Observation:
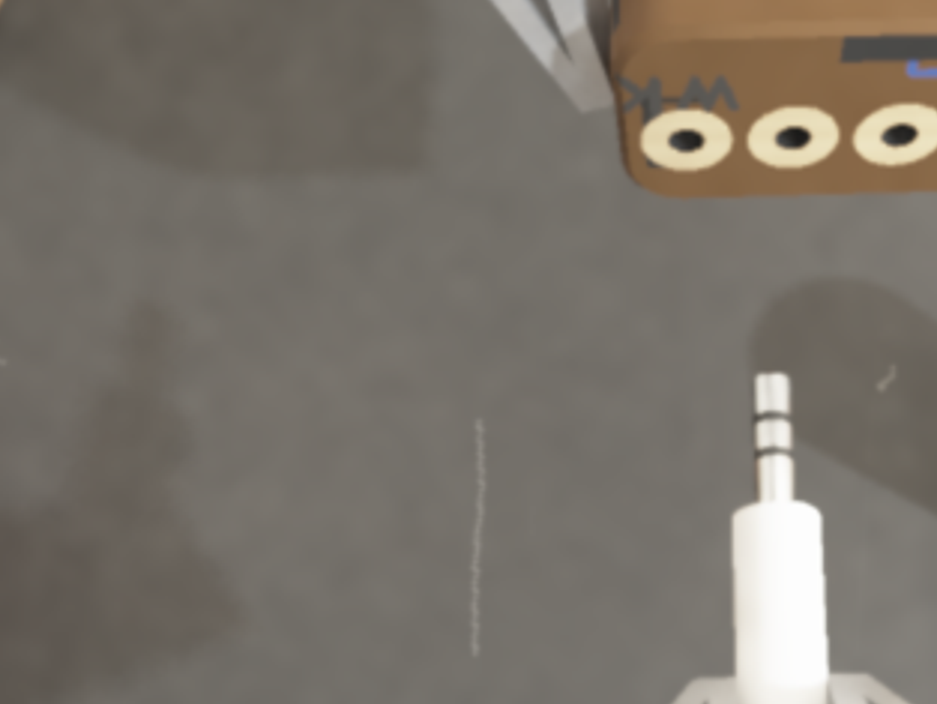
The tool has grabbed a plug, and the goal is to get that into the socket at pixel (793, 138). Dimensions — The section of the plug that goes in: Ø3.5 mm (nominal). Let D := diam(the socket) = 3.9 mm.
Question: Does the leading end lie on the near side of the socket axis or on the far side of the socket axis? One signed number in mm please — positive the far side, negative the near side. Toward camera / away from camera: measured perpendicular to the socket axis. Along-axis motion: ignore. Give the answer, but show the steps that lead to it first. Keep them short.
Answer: Leading end at (770, 377), socket at (793, 138)
Gap along the axis ≈ 26.9 mm
Pushed straight in, it lands at (756, 131)
Its miss has a component of 9.2 px to the near side
Scale that way ≈ 6.58 px/mm
Offset = 9.2 / 6.58 = 1.4 mm
Answer: -1.4
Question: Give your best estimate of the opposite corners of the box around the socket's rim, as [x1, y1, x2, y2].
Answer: [774, 125, 812, 150]
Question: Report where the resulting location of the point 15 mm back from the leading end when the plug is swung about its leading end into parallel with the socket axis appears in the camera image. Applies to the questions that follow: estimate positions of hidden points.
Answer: (778, 530)
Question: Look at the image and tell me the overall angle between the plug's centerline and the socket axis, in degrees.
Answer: 2
